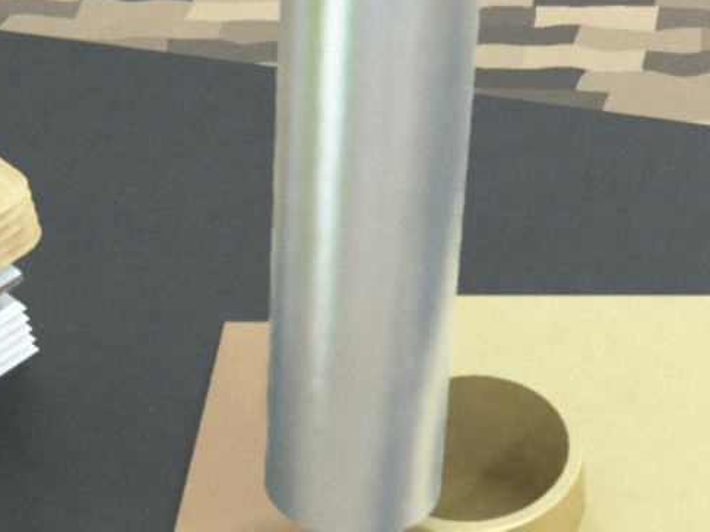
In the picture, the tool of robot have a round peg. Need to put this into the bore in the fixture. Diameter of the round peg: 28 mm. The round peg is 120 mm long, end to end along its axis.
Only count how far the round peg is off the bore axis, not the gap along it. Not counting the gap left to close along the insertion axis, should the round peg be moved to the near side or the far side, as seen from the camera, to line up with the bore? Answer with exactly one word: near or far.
far
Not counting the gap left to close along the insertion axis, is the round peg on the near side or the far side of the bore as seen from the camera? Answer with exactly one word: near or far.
near
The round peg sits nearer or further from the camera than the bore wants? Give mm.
Nearer, 13 mm.
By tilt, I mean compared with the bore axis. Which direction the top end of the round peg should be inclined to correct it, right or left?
It should be inclined to the left.
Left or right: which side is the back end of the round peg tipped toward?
Right
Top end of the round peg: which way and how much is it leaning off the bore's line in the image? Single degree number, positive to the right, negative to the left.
10°
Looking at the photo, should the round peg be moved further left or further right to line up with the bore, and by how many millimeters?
Further right, 20 mm
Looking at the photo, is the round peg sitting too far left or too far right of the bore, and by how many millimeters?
Too far left, 20 mm
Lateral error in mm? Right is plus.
-20 mm
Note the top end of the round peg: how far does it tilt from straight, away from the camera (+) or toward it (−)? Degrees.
14°
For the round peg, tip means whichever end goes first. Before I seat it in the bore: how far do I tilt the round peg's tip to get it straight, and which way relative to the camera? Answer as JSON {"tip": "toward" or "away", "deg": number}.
{"tip": "away", "deg": 14}
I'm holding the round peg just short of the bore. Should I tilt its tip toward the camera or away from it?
Away from the camera.
